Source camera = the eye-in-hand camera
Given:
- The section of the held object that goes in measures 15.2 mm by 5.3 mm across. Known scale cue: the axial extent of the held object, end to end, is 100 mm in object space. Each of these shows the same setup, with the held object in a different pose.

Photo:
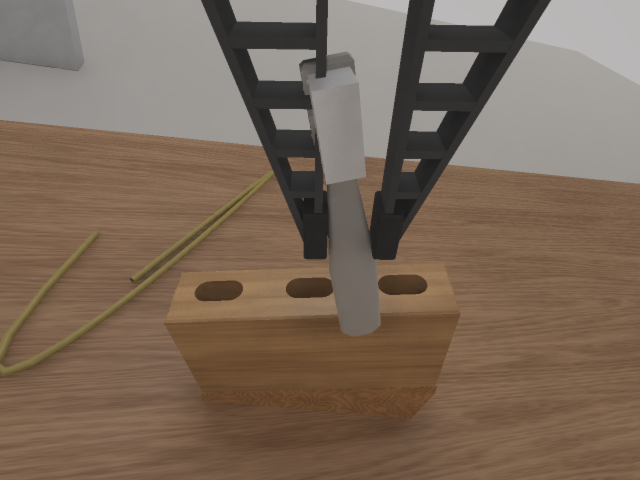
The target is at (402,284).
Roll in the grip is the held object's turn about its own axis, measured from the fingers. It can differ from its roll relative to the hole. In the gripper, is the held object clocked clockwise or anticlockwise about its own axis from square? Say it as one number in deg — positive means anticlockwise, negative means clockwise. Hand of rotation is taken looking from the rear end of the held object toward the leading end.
7
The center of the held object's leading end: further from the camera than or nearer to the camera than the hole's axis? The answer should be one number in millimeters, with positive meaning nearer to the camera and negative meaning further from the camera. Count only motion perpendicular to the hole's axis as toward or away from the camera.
26.6

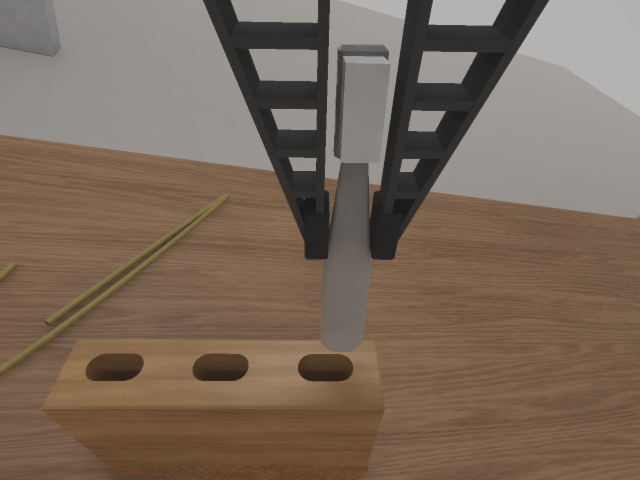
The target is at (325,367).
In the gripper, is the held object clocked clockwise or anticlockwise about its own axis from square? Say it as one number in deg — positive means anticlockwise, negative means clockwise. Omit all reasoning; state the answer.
0
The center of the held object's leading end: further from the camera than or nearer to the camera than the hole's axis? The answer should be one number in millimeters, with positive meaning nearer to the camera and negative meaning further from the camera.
-3.5

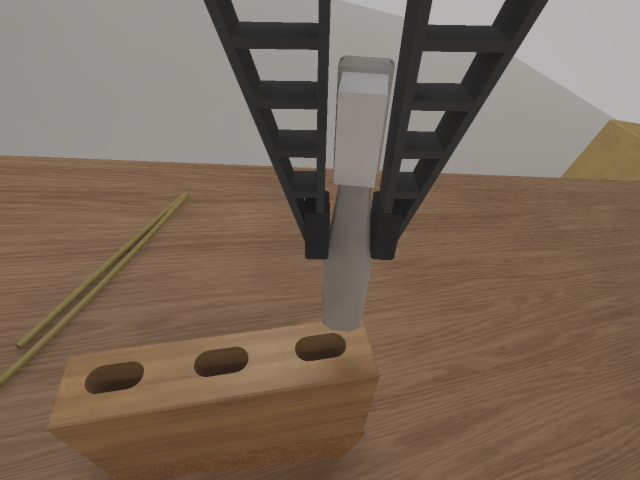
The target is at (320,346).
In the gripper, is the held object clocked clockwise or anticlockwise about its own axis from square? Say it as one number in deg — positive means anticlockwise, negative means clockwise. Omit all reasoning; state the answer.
-8
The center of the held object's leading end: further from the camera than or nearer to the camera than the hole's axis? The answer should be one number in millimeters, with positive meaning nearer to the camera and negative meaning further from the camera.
-2.5

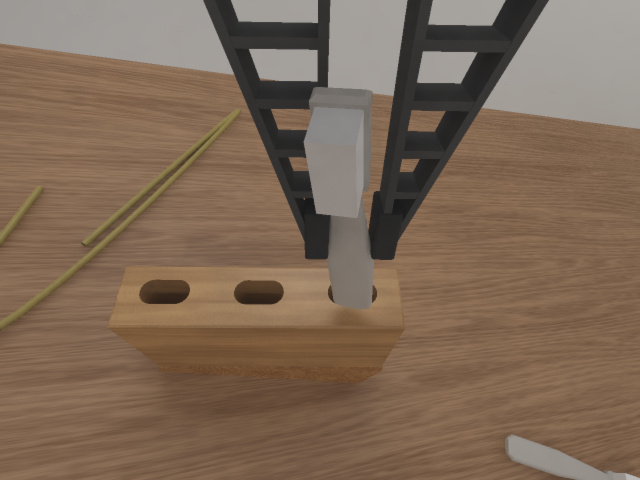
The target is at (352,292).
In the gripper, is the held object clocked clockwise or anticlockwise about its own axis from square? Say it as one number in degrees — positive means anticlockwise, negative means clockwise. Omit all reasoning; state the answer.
-12
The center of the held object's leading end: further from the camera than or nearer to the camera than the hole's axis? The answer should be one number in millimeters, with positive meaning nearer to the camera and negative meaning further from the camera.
7.1

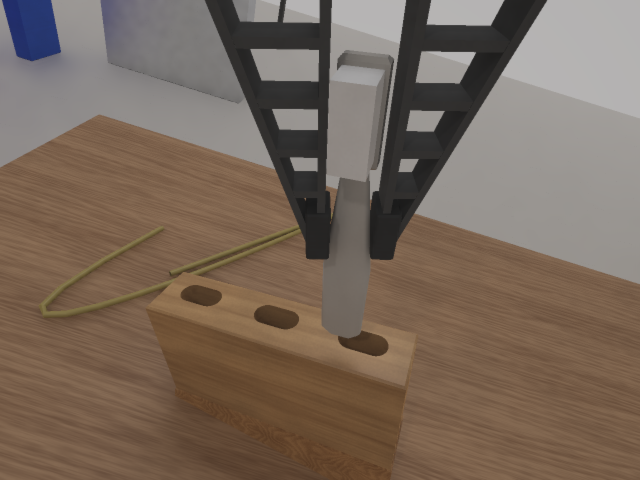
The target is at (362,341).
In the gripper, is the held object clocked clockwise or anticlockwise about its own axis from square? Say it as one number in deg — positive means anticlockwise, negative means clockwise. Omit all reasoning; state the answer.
-18
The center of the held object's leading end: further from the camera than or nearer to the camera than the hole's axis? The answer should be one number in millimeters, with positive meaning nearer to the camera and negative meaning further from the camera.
5.6

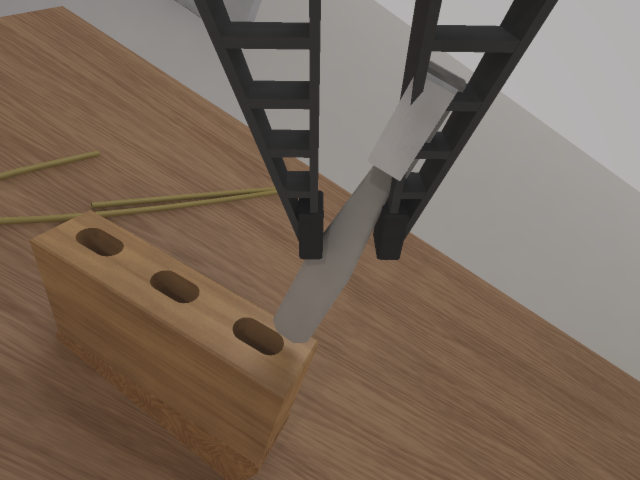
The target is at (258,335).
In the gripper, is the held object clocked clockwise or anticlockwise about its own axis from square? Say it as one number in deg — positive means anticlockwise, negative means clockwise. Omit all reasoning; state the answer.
-25
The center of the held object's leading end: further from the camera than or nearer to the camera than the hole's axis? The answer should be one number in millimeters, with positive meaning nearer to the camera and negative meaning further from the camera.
0.5

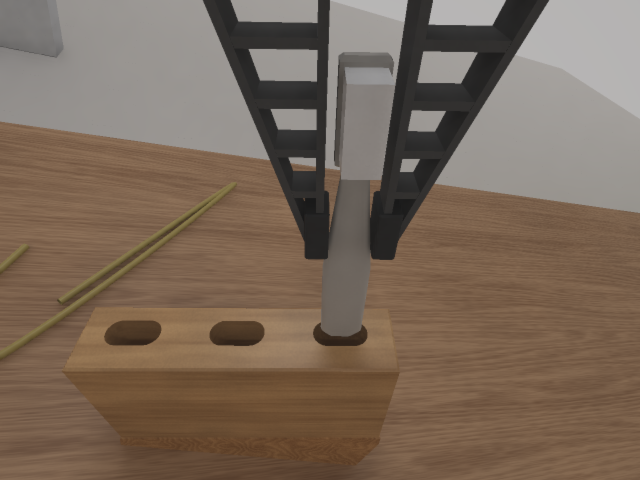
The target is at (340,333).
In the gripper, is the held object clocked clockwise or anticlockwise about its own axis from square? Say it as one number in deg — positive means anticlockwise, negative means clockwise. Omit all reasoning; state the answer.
0
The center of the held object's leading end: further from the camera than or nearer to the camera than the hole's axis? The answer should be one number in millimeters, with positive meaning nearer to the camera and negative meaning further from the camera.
0.0

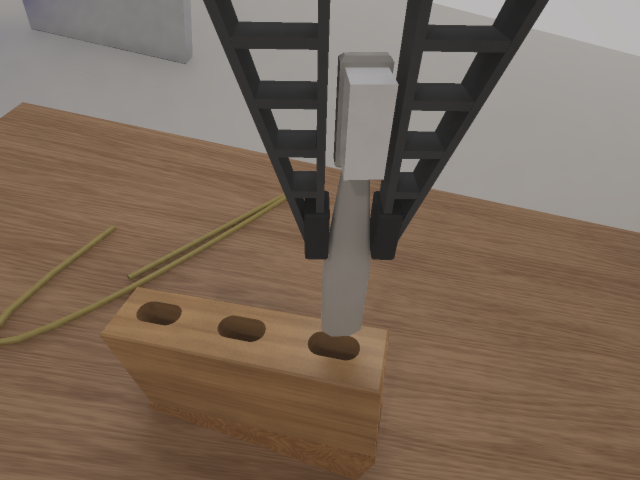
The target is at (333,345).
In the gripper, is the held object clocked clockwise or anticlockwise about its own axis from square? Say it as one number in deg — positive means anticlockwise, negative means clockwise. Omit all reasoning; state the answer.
3
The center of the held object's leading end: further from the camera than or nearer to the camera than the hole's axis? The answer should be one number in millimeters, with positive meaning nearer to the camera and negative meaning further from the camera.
-0.5
